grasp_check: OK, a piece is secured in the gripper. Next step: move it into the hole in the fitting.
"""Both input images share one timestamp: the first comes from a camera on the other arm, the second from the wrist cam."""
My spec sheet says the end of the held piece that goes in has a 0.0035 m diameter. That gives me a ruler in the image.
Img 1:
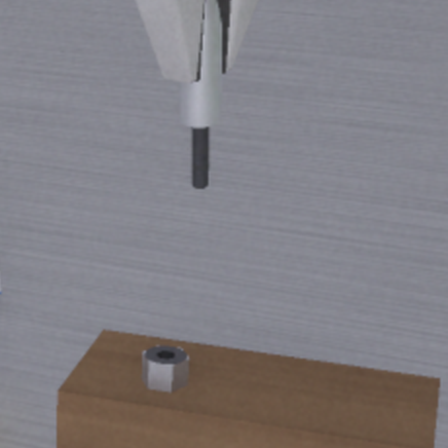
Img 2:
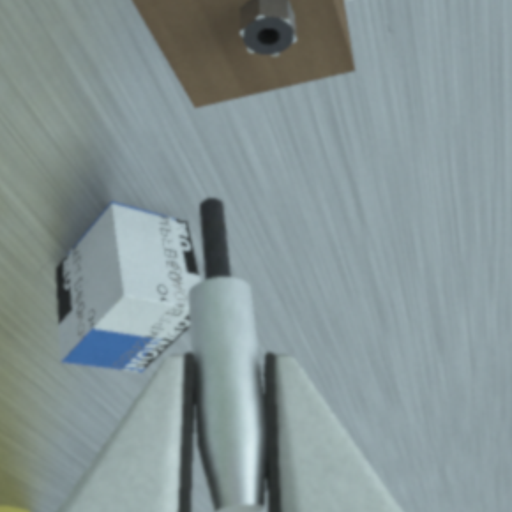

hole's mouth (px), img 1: (165, 355)
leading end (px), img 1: (200, 186)
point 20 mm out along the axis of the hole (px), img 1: (170, 266)
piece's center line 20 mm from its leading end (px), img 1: (200, 91)
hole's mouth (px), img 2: (268, 36)
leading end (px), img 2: (211, 202)
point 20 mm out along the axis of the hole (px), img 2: (273, 123)
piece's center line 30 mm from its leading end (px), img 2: (231, 419)
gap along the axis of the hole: 34.7 mm
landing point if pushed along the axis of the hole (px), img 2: (214, 35)
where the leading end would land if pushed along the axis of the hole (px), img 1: (190, 340)
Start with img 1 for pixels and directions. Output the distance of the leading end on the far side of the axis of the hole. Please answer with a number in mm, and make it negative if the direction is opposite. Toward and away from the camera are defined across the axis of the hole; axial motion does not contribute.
8.0
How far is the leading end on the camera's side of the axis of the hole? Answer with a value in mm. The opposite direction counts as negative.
-8.0
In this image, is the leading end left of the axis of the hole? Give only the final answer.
no
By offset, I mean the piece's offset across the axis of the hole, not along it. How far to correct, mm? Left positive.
5.0 mm
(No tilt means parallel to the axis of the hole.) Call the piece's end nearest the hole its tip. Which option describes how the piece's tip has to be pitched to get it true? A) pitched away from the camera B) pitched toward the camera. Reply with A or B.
B
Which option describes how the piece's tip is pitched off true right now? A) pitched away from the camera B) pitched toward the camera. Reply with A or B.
A
